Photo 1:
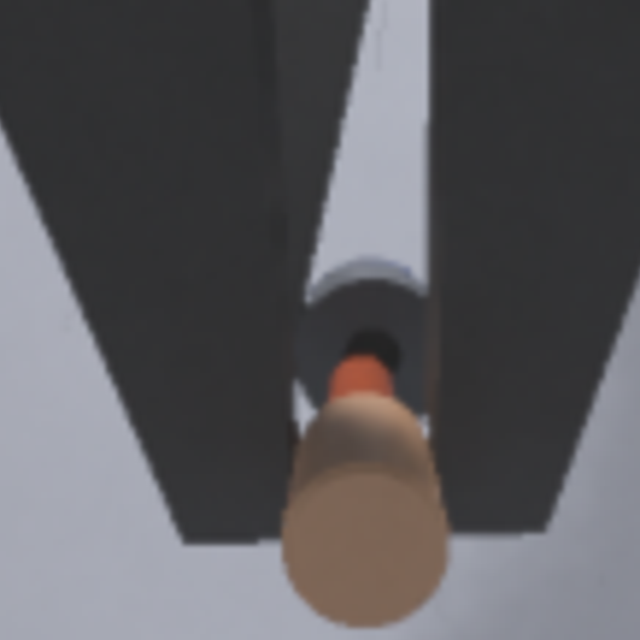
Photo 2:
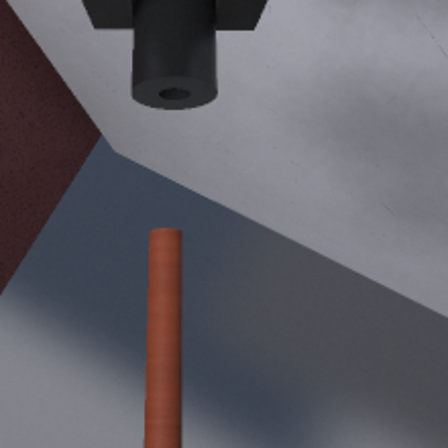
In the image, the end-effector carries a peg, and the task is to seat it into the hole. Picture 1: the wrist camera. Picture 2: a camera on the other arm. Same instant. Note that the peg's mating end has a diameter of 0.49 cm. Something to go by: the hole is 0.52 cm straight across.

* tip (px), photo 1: (361, 387)
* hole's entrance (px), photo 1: (372, 357)
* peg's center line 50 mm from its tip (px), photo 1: (364, 501)
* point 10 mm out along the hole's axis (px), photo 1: (373, 370)
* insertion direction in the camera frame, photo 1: [-0.07, -0.12, 0.99]
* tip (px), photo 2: (166, 231)
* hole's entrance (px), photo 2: (174, 94)
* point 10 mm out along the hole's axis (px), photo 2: (173, 153)
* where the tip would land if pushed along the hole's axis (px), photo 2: (168, 94)
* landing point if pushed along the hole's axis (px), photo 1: (360, 357)
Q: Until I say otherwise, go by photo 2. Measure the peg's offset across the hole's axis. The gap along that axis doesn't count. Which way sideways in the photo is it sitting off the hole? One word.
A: left
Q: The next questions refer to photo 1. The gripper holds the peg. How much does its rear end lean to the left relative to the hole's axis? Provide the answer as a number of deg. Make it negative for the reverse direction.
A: 0
